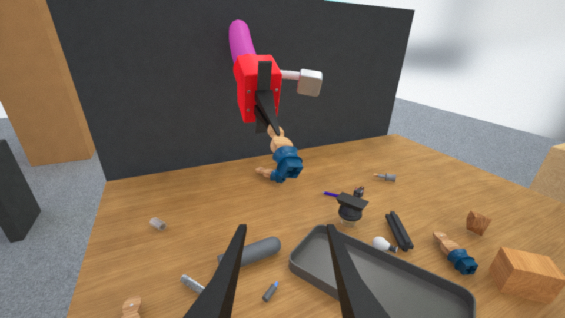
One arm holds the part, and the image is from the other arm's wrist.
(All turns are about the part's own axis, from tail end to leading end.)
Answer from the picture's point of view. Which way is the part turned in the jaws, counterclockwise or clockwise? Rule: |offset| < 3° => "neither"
clockwise

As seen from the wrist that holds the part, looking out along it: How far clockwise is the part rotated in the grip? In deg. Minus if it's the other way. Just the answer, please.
-16

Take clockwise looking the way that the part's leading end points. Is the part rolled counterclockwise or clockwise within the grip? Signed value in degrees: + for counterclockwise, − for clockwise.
16
